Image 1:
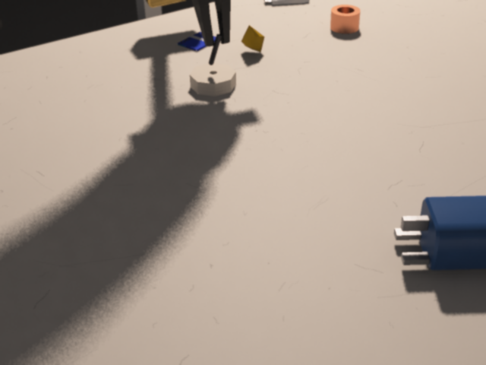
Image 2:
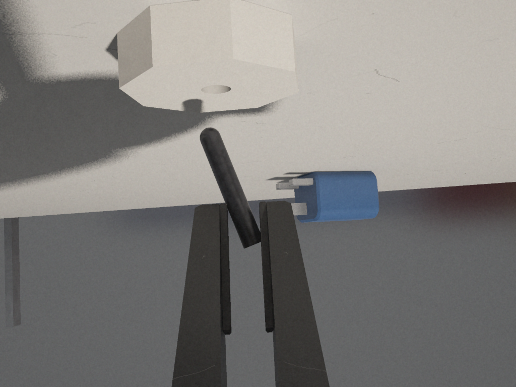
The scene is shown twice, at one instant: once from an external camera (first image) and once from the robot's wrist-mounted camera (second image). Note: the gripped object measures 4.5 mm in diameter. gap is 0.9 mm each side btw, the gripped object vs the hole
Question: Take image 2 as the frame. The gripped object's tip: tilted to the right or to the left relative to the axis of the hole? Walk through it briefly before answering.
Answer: Tip at (206, 128)
20 mm back along its center line: (241, 215)
If it were straight, that would be at (211, 222)
The difference has a component of 31.1 px to the right
At about 4.79 px/mm, that's 31.1 / 4.79 = 6.5 mm
Its back end leans asin(6.5 / 20) = 19° that way, so its tip points to the left
=> left
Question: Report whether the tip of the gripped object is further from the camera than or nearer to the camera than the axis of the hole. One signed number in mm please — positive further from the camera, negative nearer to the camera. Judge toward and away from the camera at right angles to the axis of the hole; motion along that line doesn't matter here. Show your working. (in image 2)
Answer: Image 2: tip at (206, 128), hole at (216, 89)
Image 1: tip at (210, 65), hole at (213, 72)
Let g be the gap along the axis, d the offset away from image 2's camera, and s the offset to the right in image 2
s ≈ -2.5 mm
In image 2 it looks 8.0 mm out along the axis: 0.96 g + 0.28 d = 8.0
In image 1 it looks 6.2 mm out along the axis: 0.89 g - 0.44 d + 0.11 s = 6.2
Solving: g = 7.9 mm, d = 1.3 mm
=> 1.3
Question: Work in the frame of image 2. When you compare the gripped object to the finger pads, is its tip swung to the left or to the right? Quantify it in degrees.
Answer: left, 20 degrees
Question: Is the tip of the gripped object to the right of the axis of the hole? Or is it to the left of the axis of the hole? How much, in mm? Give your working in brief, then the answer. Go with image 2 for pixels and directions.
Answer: Tip at (206, 128), hole at (216, 89)
Gap along the axis ≈ 8.0 mm
Pushed straight in, it lands at (204, 91)
Its miss has a component of 11.6 px to the left
Scale that way ≈ 4.73 px/mm
Offset = 11.6 / 4.73 = 2.5 mm
=> left, 2.5 mm
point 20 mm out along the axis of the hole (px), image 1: (212, 50)
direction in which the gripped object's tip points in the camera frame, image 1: [-0.29, 0.84, 0.46]
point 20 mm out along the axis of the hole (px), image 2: (221, 183)
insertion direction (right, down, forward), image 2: [-0.06, -0.99, 0.08]
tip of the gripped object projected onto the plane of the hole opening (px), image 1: (210, 73)
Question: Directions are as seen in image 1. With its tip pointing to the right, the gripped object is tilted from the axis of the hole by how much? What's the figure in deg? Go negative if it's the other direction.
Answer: -18
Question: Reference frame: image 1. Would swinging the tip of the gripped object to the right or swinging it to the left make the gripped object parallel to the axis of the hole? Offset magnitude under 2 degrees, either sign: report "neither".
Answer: right
